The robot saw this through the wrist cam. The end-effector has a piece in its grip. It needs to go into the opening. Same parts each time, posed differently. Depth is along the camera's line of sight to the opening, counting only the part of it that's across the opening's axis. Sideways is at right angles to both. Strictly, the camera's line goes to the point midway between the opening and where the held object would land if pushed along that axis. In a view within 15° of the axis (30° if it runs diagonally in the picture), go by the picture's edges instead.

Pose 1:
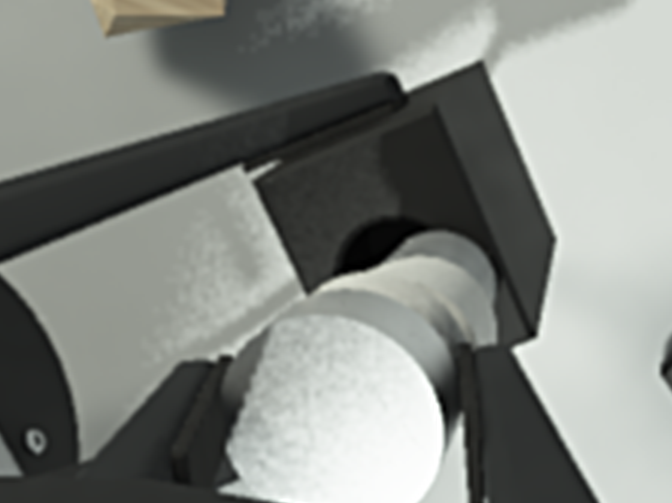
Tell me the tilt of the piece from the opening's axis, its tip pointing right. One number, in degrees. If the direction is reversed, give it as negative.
4
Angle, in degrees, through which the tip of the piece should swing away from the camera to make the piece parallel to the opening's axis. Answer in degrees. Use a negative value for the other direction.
3
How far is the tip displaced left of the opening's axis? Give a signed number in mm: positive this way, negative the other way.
-6.4
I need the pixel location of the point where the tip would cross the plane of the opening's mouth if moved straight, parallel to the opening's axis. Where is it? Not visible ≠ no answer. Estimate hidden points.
x=444, y=281
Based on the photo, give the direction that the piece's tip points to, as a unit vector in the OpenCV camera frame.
[0.16, -0.33, 0.93]
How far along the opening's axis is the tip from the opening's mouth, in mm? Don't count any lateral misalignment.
2.3 mm

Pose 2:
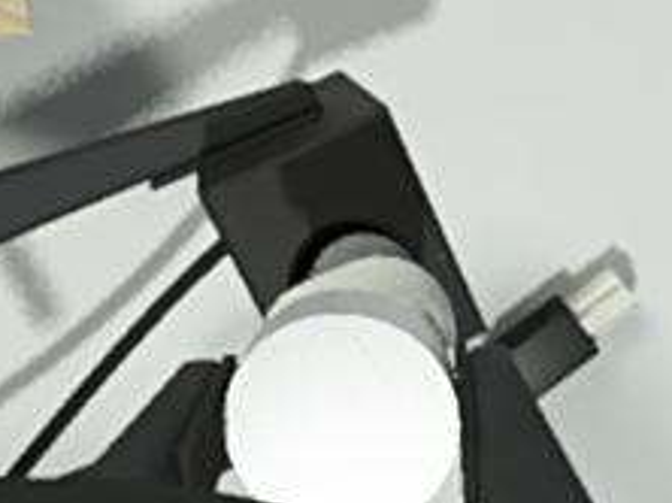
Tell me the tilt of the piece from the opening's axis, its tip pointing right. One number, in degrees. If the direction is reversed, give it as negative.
9
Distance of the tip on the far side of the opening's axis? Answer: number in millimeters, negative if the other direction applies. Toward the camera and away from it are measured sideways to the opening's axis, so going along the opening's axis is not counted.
1.0
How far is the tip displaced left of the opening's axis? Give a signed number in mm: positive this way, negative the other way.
-1.5
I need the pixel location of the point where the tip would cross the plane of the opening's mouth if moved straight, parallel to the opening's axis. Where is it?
x=363, y=283
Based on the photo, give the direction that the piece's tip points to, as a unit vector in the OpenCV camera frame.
[-0.07, -0.33, 0.94]
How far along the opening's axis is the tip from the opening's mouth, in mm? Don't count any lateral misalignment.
2.6 mm

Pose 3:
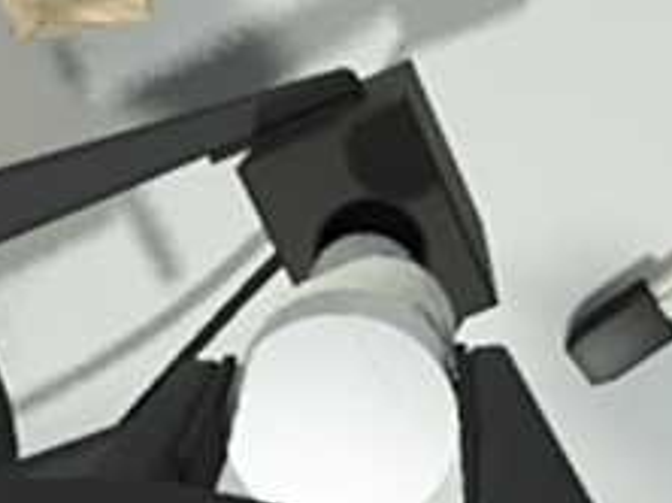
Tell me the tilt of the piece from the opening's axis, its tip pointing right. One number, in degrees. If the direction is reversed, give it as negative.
0
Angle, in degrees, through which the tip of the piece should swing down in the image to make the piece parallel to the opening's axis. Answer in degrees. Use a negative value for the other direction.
0
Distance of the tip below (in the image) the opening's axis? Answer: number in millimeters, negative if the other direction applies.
0.0
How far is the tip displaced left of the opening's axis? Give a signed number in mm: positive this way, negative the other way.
0.0
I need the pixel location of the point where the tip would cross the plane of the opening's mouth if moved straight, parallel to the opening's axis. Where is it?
x=371, y=254
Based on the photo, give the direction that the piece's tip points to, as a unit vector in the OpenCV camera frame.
[-0.07, -0.33, 0.94]
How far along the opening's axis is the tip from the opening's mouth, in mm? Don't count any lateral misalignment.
Can't tell exactly from nearly end-on: probably 4 to 26 mm. A side view would settle it.

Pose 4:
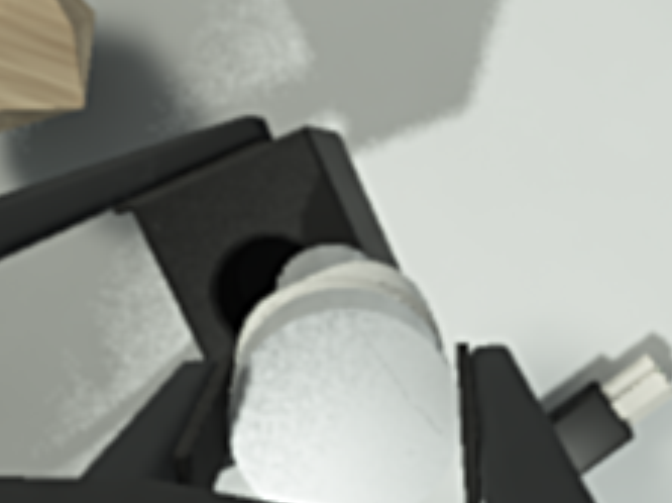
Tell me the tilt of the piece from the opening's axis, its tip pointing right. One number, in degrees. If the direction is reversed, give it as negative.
-6
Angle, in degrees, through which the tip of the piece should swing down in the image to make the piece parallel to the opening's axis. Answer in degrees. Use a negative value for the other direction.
7
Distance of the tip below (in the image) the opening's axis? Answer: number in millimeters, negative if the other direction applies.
-0.3
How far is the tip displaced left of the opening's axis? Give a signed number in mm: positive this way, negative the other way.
-10.3
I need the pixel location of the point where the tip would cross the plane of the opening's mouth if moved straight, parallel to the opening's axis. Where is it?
x=338, y=290
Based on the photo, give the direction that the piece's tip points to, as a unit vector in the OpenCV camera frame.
[-0.17, -0.29, 0.94]
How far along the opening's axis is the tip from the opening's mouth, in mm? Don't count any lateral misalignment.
Can't tell exactly from nearly end-on: probably 0 to 16 mm. A side view would settle it.

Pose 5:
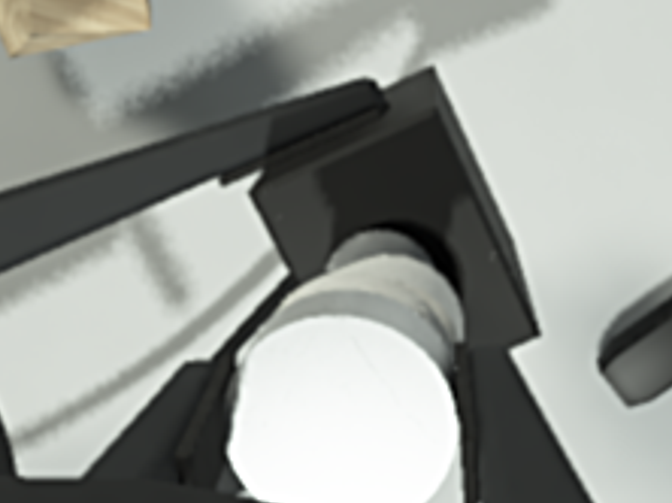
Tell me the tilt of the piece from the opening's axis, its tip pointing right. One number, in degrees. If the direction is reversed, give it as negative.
3
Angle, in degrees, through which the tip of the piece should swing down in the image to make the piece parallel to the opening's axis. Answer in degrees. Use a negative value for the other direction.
1
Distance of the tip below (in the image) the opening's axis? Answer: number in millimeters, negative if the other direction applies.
0.0
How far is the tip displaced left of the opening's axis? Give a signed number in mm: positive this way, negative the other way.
2.8
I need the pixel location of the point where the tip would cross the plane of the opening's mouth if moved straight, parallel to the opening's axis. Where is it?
x=381, y=283
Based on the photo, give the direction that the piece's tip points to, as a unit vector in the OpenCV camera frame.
[-0.02, -0.34, 0.94]
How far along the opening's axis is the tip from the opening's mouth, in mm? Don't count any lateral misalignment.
Can't tell exactly from nearly end-on: probably 0 to 5 mm. A side view would settle it.

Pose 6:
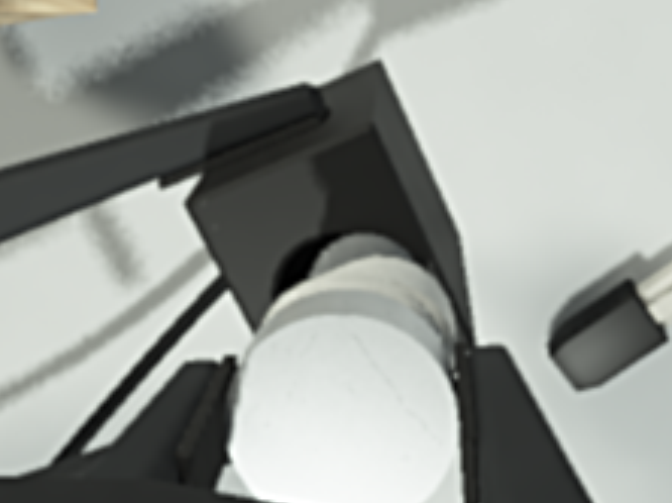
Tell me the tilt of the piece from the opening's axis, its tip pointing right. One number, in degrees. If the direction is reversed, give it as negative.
1
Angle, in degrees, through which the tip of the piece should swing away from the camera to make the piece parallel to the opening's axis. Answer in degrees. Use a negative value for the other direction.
-3
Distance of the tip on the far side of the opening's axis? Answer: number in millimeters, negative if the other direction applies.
-2.2
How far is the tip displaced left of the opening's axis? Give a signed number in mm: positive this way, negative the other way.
-4.2
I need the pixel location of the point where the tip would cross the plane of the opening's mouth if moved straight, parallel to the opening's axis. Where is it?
x=366, y=284
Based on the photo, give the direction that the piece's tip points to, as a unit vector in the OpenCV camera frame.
[-0.07, -0.33, 0.94]
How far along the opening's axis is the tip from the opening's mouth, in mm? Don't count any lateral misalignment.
1.6 mm
